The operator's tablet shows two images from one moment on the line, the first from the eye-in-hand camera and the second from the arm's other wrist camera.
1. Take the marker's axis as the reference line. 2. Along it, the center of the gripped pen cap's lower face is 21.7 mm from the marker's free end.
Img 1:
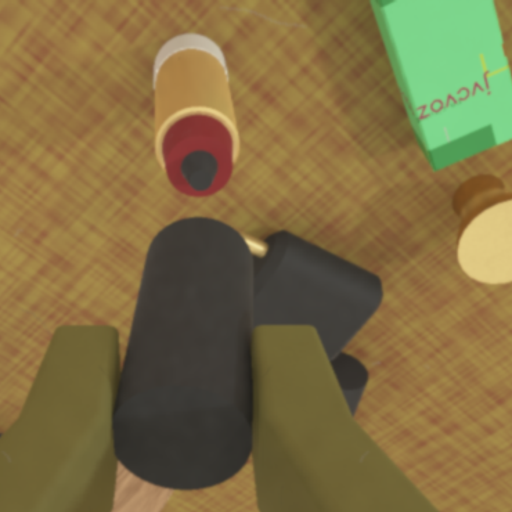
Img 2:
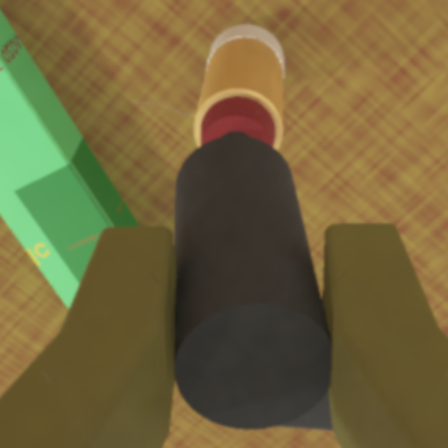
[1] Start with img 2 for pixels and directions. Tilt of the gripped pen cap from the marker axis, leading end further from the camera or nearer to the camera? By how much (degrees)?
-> Nearer, 2°
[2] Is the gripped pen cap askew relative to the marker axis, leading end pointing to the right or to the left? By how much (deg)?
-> Left, 6°
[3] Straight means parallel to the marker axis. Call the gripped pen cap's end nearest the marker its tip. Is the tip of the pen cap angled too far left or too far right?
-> Too far left
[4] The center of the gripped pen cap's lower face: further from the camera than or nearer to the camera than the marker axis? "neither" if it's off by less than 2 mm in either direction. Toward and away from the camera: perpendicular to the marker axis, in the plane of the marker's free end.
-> Nearer
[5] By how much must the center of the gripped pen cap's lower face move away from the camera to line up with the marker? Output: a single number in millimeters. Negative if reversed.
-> 5.1
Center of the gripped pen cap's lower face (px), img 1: [199, 263]
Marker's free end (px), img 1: [200, 180]
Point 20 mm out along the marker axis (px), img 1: [206, 234]
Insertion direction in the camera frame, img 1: [-0.03, -0.63, 0.78]
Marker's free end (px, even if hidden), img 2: [234, 161]
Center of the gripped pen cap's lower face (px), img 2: [234, 188]
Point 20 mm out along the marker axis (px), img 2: [228, 211]
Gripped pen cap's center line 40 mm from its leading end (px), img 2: [252, 342]
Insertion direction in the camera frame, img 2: [0.03, -0.48, 0.88]
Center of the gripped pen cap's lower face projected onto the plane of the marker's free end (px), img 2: [240, 136]
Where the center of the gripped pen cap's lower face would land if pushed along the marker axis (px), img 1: [194, 203]
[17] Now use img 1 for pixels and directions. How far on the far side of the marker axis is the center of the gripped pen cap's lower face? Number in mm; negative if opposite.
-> 4.9
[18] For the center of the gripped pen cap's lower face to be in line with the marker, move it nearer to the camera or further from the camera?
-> Nearer
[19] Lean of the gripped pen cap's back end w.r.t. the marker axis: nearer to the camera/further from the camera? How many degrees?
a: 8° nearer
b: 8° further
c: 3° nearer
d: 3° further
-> c
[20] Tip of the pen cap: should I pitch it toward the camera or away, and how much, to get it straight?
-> Toward, 3°
